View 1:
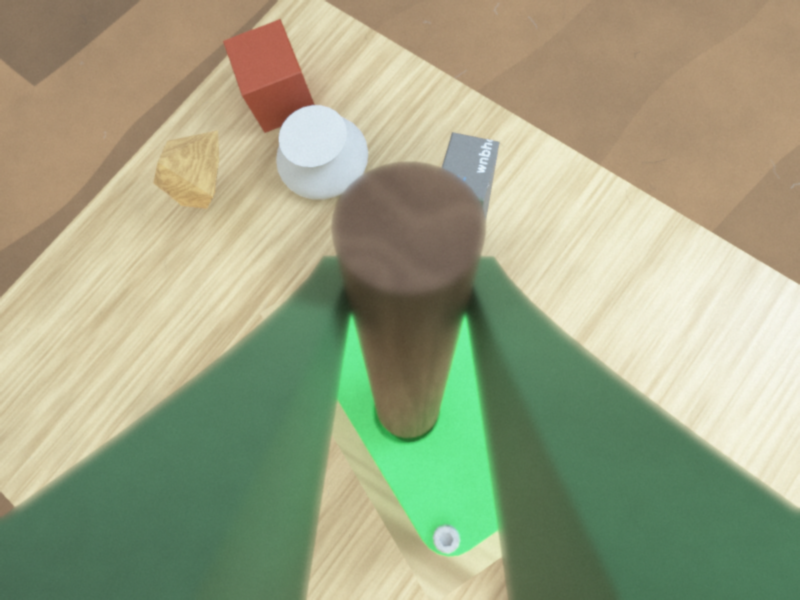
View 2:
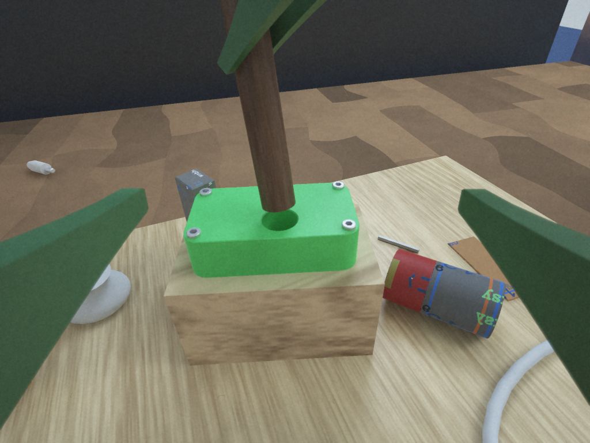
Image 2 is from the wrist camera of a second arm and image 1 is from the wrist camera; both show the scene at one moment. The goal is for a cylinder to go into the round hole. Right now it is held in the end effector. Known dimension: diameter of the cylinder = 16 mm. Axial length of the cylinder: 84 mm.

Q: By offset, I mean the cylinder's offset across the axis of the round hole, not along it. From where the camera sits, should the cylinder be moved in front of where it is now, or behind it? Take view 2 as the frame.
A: in front

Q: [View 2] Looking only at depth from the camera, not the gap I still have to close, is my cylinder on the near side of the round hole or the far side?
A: It's on the far side.

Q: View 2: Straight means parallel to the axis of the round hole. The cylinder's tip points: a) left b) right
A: b

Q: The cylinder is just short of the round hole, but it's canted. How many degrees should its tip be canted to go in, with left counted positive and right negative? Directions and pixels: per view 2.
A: +5°

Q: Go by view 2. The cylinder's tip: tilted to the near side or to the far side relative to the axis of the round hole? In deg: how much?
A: 9 deg to the near side

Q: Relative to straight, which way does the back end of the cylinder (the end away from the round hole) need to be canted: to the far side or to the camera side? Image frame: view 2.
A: Camera side
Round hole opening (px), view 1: [405, 409]
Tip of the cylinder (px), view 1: [407, 405]
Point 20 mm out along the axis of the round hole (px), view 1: [398, 405]
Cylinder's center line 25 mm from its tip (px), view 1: [408, 378]
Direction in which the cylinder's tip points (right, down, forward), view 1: [0.01, 0.41, 0.91]
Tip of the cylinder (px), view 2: [278, 204]
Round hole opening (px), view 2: [279, 218]
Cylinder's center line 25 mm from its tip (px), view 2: [269, 152]
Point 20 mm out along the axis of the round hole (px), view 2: [277, 182]
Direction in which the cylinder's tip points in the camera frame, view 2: [0.13, 0.88, 0.47]
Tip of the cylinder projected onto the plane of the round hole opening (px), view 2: [279, 217]
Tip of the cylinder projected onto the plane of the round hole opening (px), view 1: [410, 406]
